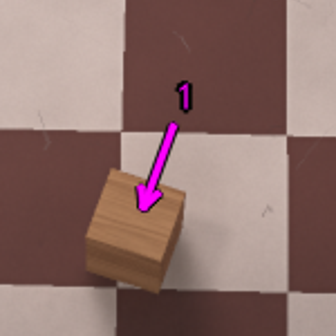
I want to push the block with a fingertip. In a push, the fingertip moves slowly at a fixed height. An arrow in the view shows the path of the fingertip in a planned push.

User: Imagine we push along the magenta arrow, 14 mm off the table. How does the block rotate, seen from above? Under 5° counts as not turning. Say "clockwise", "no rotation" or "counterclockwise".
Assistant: no rotation
